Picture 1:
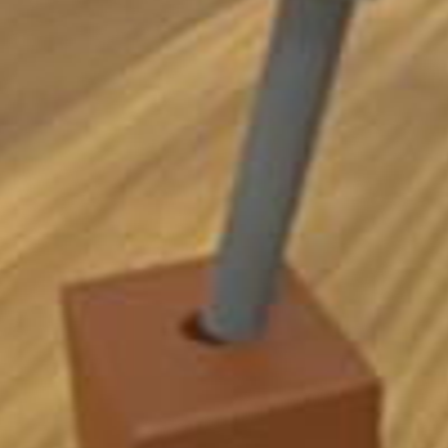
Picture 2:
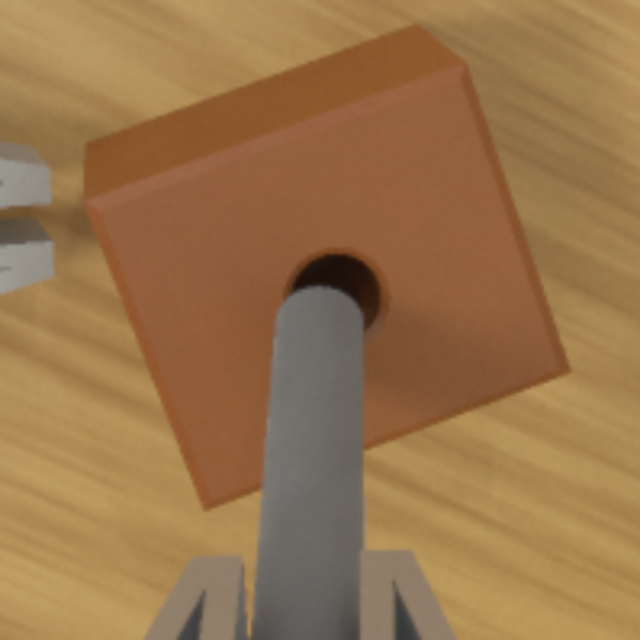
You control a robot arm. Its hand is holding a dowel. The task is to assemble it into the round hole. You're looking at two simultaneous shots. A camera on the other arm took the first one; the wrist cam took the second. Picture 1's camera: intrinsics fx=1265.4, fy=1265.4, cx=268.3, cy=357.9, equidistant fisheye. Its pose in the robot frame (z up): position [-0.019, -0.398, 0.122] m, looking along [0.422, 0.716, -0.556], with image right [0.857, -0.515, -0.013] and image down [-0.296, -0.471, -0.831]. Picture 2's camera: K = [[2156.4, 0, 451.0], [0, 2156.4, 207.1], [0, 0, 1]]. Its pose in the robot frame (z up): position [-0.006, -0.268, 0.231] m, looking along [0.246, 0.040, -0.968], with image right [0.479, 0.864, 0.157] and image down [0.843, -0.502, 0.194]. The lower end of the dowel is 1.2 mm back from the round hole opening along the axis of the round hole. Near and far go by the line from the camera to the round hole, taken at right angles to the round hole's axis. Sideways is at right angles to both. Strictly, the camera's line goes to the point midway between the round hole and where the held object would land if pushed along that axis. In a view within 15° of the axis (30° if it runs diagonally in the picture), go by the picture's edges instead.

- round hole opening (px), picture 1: [215, 323]
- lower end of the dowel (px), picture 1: [232, 322]
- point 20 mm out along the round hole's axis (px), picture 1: [210, 185]
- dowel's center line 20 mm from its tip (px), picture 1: [265, 194]
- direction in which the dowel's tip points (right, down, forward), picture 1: [-0.22, 0.75, 0.63]
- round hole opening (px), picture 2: [336, 300]
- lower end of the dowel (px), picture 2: [319, 326]
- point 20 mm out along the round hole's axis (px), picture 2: [361, 355]
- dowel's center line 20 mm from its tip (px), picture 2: [315, 434]
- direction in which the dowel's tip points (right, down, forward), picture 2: [-0.04, -0.41, 0.91]
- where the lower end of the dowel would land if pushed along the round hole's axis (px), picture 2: [318, 323]
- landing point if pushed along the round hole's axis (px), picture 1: [233, 329]

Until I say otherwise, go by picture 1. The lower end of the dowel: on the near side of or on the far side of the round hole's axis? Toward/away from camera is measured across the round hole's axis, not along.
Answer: near side

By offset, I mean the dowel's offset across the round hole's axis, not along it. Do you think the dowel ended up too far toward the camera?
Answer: Yes

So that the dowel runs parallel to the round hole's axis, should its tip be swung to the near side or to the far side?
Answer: near side

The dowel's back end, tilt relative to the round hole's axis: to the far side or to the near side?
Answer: near side

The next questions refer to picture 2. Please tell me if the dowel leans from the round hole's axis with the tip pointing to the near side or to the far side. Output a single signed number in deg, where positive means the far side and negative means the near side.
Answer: -10

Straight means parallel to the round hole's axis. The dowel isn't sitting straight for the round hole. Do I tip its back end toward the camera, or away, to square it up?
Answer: Toward
